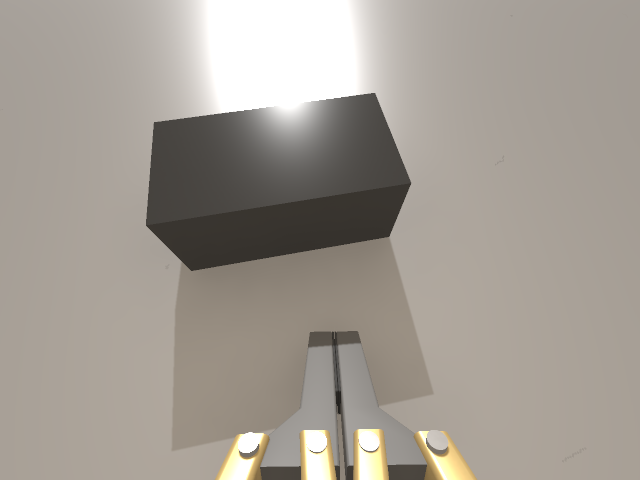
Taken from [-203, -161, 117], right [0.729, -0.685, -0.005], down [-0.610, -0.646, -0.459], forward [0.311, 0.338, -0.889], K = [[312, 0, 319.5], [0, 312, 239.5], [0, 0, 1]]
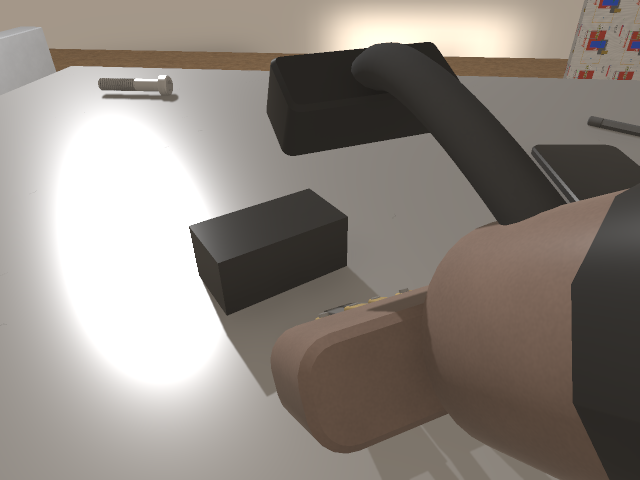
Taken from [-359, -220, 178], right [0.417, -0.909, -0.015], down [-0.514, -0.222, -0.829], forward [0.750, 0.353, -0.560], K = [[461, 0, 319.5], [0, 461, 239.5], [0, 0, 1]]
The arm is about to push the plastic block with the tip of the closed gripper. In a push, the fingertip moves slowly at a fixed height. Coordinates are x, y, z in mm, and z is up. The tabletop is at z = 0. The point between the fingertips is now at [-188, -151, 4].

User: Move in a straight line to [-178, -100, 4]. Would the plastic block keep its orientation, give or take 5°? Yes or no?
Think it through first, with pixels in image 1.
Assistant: The push goes from [333, 342] to [263, 231].
In image 1, it goes mostly up.
The center of mass is at [280, 184]. Projected to the push's height, it's at [284, 204].
The push's line passes left of the center of mass.
Pushing up, left of the center of mass, turns it clockwise.
Answer: No
